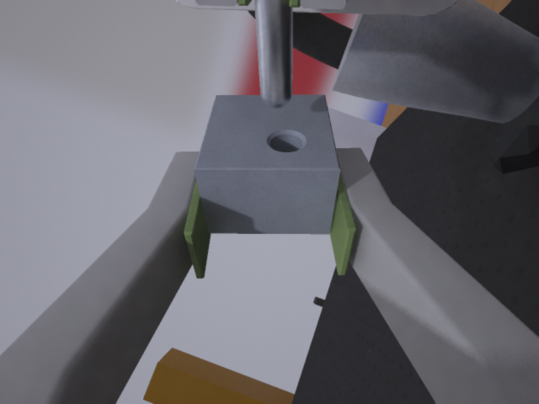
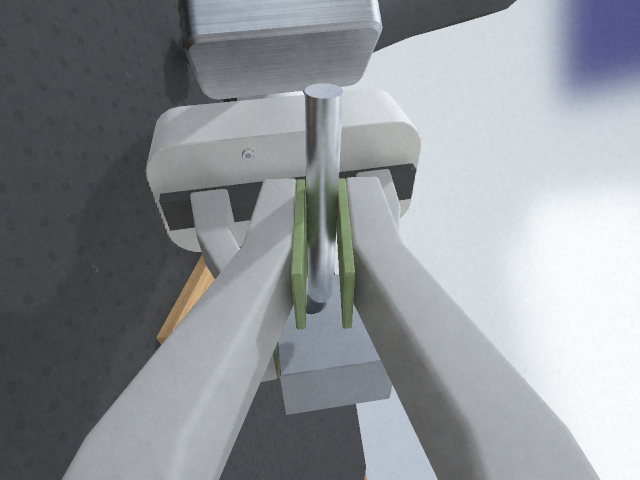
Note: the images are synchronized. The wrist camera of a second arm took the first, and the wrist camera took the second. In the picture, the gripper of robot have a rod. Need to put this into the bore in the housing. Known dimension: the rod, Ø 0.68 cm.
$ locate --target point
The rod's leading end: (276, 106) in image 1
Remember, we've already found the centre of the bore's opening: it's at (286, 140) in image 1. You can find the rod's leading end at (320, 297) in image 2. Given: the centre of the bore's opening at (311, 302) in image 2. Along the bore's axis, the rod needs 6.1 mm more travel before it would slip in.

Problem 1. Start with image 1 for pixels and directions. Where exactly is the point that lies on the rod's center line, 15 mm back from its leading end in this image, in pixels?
(274, 33)

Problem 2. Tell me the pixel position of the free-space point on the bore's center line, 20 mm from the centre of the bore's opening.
(288, 48)

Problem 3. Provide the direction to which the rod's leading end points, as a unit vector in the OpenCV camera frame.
[0.04, 0.73, 0.69]

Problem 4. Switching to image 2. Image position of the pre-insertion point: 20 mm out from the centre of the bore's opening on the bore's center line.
(308, 251)

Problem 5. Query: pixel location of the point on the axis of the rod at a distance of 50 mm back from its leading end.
(323, 126)

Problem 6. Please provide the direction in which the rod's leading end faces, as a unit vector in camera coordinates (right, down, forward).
[-0.01, 0.74, 0.67]

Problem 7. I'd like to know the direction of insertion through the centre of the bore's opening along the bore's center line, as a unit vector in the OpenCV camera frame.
[0.02, 0.75, 0.66]

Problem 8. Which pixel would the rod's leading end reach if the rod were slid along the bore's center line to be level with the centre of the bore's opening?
(320, 312)

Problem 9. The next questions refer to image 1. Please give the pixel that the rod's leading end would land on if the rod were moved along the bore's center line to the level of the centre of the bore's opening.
(276, 130)

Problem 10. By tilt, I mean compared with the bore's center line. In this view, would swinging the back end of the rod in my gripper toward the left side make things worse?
Yes

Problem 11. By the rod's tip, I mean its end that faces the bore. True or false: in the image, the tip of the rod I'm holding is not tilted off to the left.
True

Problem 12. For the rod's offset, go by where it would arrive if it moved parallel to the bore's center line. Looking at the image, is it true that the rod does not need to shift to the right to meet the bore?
No

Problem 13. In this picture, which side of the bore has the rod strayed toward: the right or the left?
It has strayed toward the left.

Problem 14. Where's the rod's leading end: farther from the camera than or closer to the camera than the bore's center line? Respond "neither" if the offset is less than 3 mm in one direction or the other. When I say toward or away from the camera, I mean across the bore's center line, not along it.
Farther

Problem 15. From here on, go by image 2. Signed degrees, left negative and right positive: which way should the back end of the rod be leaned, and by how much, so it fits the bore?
-2°

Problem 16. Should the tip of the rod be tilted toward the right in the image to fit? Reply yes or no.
yes
